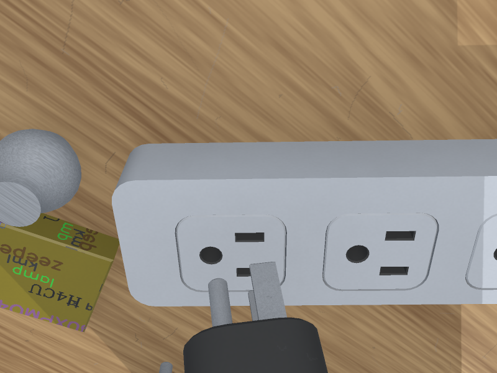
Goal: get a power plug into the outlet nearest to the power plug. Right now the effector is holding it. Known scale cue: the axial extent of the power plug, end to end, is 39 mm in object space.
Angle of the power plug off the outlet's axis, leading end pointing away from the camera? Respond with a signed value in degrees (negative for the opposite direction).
-16.0
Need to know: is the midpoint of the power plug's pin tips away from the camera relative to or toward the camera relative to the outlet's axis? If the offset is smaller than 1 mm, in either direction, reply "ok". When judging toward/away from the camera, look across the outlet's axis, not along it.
toward
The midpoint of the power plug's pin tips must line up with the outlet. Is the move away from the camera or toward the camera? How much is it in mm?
5.1 mm away
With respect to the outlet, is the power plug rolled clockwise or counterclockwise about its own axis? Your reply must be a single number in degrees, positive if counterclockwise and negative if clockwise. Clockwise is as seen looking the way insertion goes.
-1.5
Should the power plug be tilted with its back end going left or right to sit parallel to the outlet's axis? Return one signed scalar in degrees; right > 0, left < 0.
-9.4
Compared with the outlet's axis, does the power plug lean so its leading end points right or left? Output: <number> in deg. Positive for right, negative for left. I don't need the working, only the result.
-9.4
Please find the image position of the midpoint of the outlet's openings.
(231,255)
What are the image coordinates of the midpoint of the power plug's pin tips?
(240,279)
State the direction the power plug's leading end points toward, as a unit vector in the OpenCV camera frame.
[-0.14, -0.75, 0.65]
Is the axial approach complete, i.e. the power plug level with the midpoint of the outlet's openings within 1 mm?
no
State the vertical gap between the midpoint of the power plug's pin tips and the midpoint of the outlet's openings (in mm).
15.1
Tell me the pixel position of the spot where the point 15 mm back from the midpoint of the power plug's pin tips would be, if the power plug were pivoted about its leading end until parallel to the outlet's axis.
(239,325)
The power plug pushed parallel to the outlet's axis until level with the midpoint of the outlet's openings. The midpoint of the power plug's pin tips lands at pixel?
(241,241)
